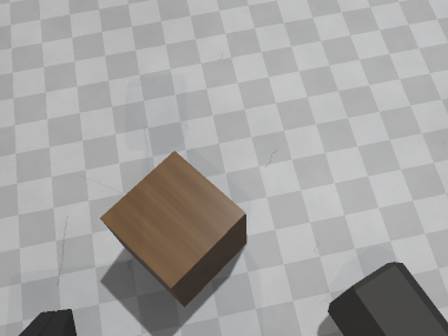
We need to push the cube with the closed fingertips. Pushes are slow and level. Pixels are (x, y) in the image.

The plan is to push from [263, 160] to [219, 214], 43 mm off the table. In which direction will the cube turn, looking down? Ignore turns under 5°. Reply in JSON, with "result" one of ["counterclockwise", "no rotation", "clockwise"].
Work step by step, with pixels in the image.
In the image, it goes mostly down.
The center of mass is at [179, 231]. Projected to the push's height, it's at [175, 220].
The push's line passes right of the center of mass.
Pushing down, right of the center of mass, turns it clockwise.
Answer: {"result": "clockwise"}
